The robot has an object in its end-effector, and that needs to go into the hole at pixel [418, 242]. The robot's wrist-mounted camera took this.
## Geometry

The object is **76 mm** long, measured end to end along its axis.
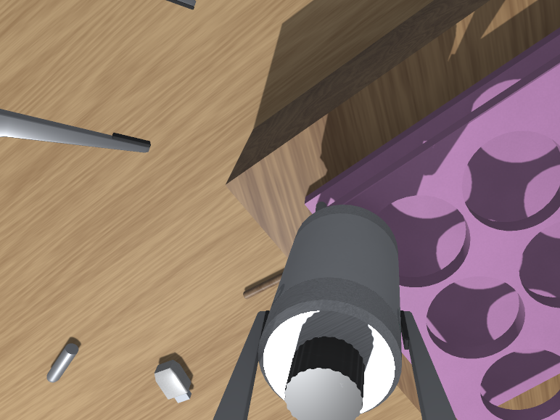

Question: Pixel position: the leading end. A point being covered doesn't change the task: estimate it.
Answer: [345, 249]

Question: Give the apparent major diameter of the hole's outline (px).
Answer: 105 px

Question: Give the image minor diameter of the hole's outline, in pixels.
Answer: 91 px

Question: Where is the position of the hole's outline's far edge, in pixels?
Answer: [424, 286]

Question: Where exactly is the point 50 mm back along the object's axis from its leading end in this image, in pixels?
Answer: [333, 332]

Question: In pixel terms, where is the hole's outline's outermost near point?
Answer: [411, 196]

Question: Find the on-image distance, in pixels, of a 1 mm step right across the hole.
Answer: 2.5

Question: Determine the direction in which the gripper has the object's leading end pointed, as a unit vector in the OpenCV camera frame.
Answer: [0.10, -0.32, 0.94]

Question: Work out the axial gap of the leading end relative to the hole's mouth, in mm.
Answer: 5 mm

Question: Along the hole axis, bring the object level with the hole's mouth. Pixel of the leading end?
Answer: [345, 243]

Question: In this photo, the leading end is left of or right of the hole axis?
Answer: left

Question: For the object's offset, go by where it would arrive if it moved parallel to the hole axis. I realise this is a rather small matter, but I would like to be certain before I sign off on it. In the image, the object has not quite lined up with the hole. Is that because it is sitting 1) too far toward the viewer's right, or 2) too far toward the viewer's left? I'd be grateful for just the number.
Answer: 2

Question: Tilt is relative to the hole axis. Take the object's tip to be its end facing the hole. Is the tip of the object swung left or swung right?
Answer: It's swung right.
